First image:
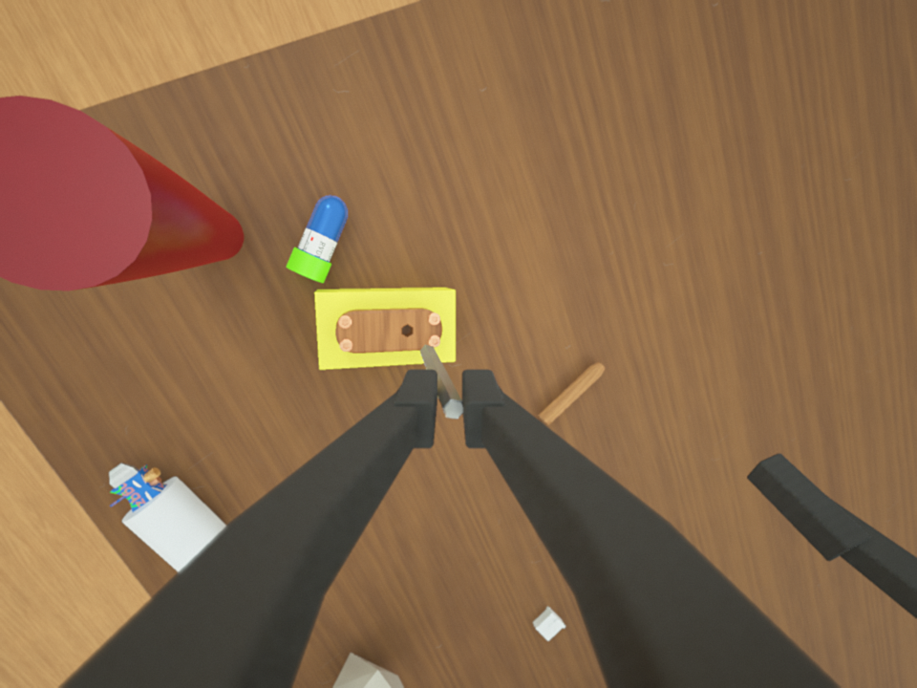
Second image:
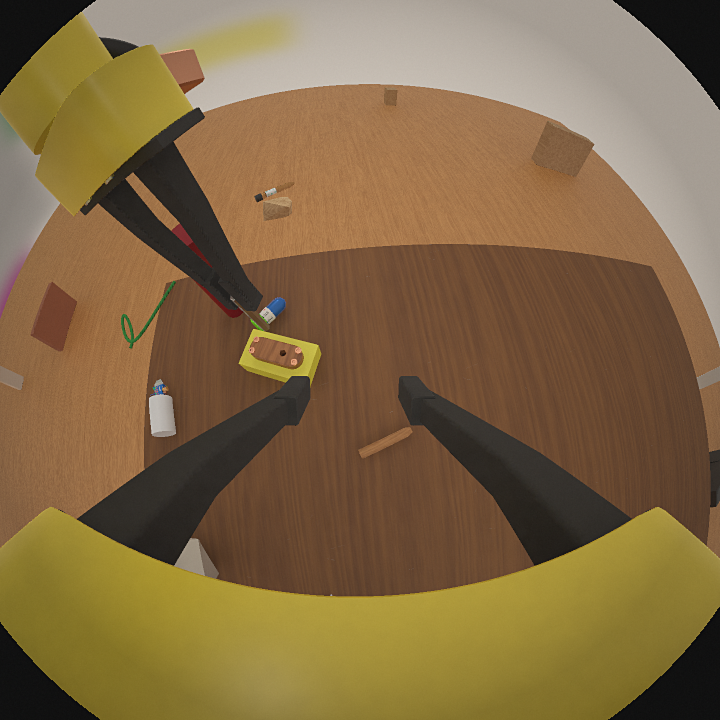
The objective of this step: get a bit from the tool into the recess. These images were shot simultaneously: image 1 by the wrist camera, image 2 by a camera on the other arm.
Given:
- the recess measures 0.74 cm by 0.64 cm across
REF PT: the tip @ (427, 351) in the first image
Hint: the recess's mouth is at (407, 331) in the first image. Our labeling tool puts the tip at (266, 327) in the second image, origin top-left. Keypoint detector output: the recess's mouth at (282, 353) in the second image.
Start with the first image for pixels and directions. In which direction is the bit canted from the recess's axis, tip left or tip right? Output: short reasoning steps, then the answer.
Tip at (427, 351)
50 mm back along its center line: (449, 398)
If it were straight, that would be at (457, 383)
The difference has a component of 8.2 px left
At about 3.0 px/mm, that's 8.2 / 3.0 = 2.7 mm
Its rear end leans asin(2.7 / 50) = 3° that way, so its tip points right
Final answer: Right

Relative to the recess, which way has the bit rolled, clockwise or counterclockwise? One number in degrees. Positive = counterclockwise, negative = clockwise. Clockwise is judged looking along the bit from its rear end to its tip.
17

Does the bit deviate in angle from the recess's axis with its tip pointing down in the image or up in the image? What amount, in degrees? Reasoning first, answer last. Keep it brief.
Tip at (427, 351)
50 mm back along its center line: (449, 398)
If it were straight, that would be at (457, 383)
The difference has a component of 15.2 px down in the image
At about 2.97 px/mm, that's 15.2 / 2.97 = 5.1 mm
Its rear end leans asin(5.1 / 50) = 6° that way, so its tip points up in the image
Final answer: Up, 6°

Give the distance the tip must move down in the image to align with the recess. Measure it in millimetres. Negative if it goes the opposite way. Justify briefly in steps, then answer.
Tip at (427, 351), recess at (407, 331)
Gap along the axis ≈ 57.7 mm
Pushed straight in, it lands at (407, 331)
Its miss has a component of 0.0 px down in the image
Scale that way ≈ 1.74 px/mm
Offset = 0.0 / 1.74 = 0.0 mm
Final answer: 0.0
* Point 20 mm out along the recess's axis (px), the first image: (413, 337)
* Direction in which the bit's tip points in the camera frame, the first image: [-0.19, -0.28, 0.94]
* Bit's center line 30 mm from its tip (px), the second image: (251, 313)
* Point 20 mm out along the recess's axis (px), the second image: (277, 345)
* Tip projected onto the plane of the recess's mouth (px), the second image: (282, 353)
